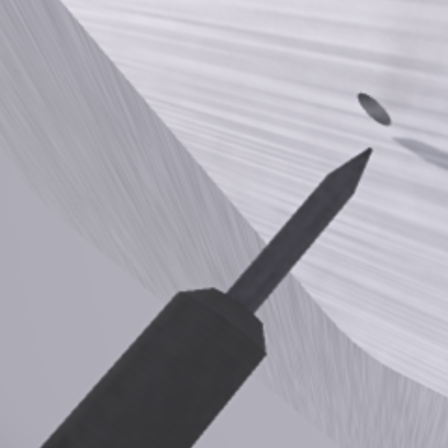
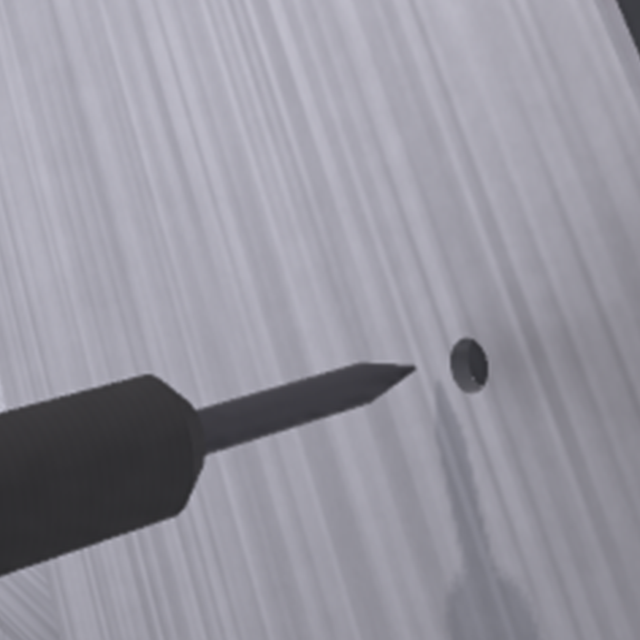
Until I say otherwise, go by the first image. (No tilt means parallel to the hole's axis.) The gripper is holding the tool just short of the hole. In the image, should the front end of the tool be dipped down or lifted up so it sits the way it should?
down
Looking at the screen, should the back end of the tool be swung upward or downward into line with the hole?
upward
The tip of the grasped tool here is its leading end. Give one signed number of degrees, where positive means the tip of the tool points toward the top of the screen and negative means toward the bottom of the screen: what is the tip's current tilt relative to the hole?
6
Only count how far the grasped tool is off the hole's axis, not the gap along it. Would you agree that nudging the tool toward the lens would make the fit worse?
No
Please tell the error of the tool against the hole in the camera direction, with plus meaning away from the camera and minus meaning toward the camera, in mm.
+3.3 mm
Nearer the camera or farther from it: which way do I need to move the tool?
Nearer the camera.
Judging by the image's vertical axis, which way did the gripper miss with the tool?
Down
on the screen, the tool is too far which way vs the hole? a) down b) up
a
